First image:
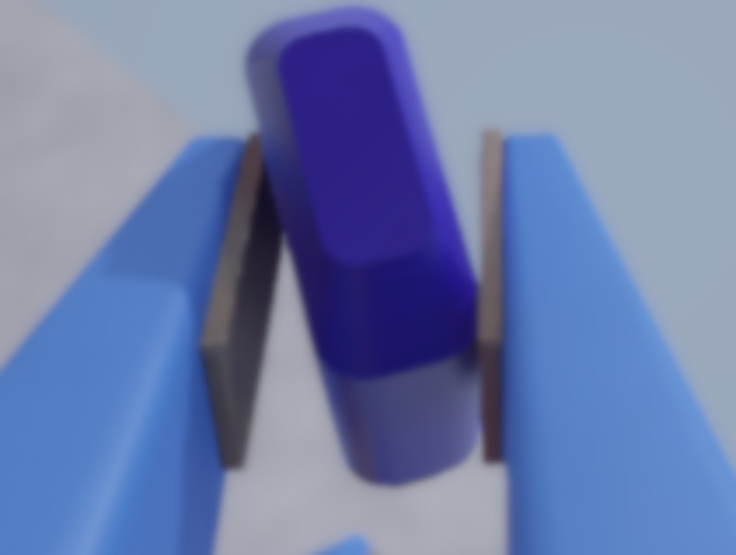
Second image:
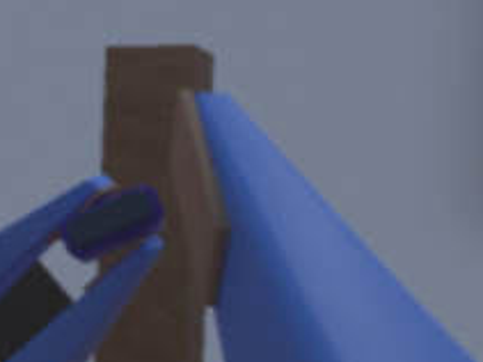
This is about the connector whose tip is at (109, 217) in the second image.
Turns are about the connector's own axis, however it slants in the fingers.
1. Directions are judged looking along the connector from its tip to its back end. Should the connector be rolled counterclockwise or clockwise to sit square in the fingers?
Counterclockwise
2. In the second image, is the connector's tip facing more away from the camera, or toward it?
Toward
